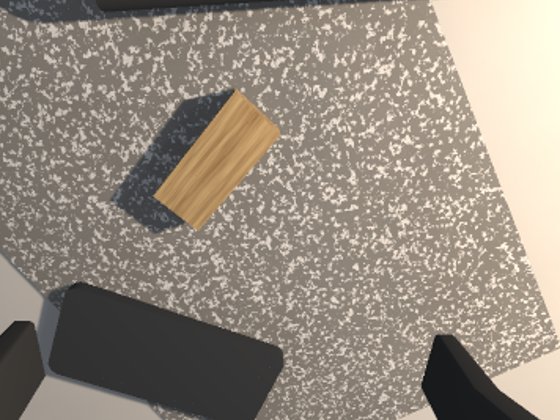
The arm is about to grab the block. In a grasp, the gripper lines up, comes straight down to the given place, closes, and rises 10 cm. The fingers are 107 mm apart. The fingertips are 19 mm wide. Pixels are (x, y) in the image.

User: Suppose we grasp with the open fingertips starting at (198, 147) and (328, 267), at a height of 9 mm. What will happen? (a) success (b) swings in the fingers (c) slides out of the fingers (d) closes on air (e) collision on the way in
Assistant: e
